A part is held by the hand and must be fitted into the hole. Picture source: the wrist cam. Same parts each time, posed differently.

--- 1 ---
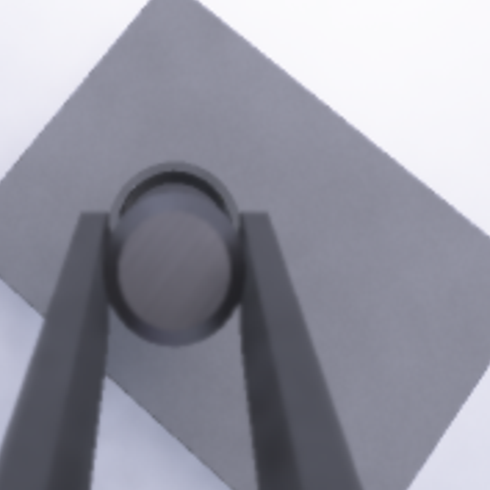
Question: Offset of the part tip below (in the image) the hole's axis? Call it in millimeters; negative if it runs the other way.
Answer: 0.0

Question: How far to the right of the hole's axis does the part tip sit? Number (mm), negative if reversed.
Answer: 0.0
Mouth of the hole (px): [174, 233]

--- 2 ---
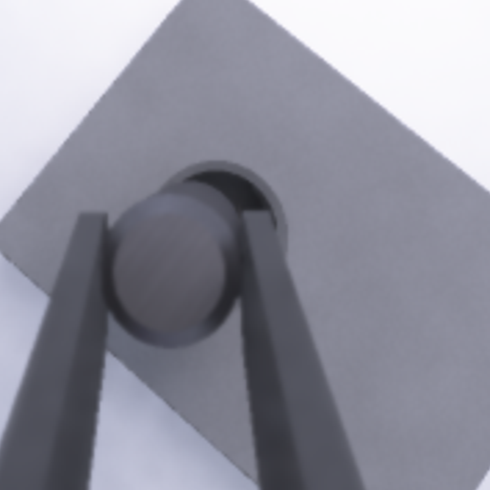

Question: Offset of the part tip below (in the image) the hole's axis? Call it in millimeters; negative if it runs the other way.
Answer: -0.2

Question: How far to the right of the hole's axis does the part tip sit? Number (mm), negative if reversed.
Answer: -4.3
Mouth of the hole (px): [216, 235]

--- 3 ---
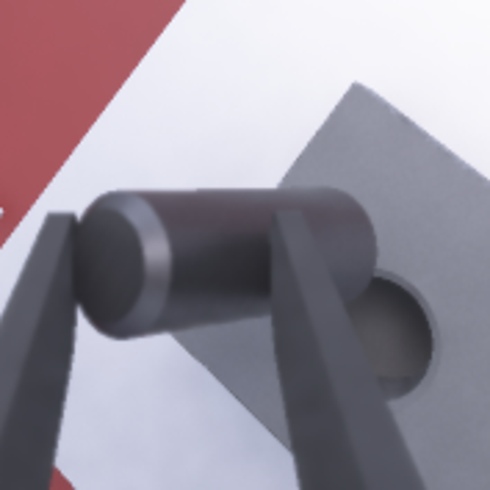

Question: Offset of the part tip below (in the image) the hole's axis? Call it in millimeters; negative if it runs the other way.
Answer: -17.5

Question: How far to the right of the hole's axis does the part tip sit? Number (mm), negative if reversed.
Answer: -0.6
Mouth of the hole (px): [372, 339]

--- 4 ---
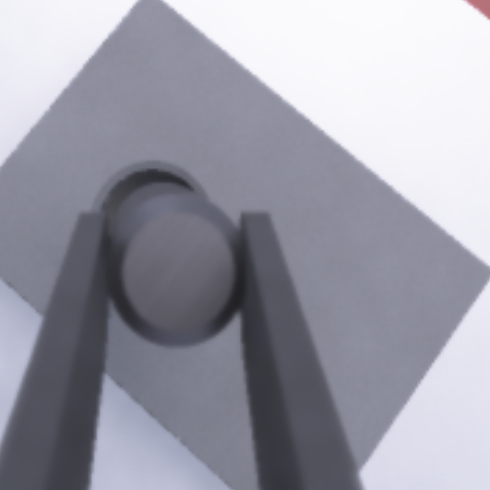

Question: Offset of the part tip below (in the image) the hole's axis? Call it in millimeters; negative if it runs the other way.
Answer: -0.1

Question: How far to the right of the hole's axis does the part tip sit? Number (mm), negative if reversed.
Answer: 2.2
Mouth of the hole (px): [151, 226]

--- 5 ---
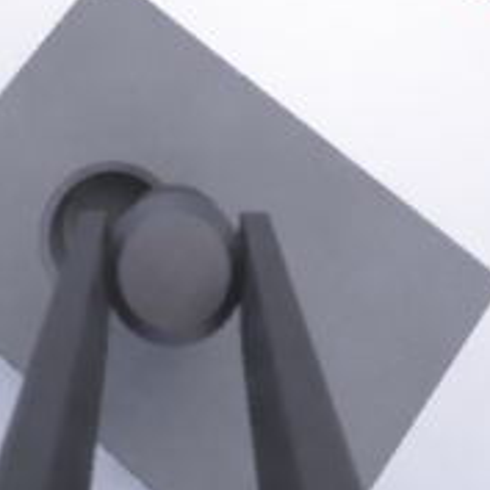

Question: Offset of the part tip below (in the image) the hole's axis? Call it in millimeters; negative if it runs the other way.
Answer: 0.2

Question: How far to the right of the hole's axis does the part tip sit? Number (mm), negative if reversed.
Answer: 10.2
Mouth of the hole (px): [110, 236]

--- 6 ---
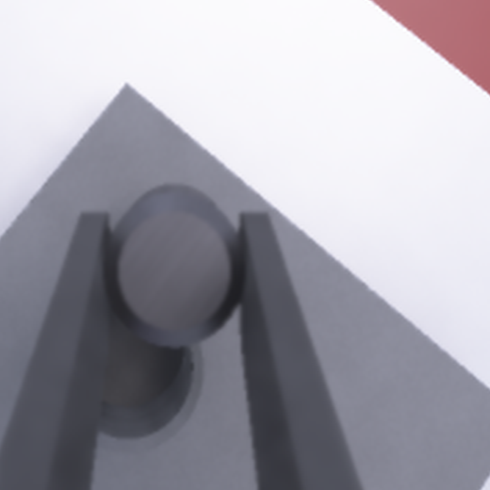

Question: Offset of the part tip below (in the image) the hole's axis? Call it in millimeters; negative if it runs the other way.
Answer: -19.6

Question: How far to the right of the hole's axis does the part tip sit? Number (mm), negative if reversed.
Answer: 6.9
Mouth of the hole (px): [129, 369]

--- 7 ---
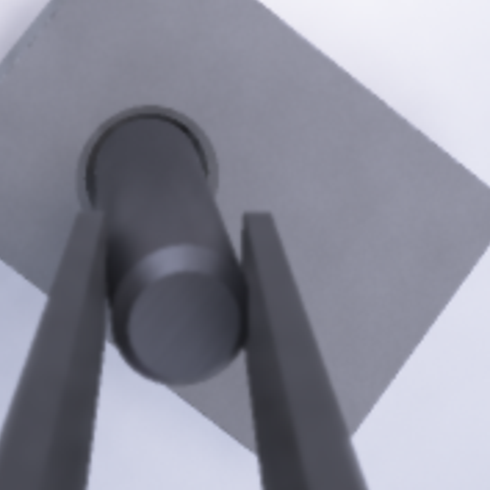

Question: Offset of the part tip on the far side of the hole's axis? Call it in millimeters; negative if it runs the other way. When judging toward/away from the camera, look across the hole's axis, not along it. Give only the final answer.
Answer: -2.3
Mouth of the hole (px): [148, 178]

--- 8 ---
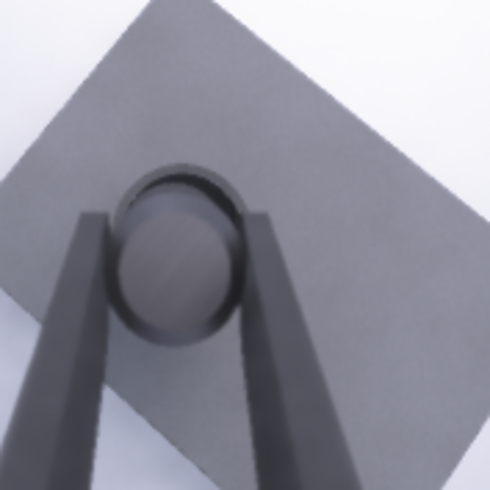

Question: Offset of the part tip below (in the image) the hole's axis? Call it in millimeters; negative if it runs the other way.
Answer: -0.3

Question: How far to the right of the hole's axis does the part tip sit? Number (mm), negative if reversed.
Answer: -1.4
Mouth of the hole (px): [182, 238]
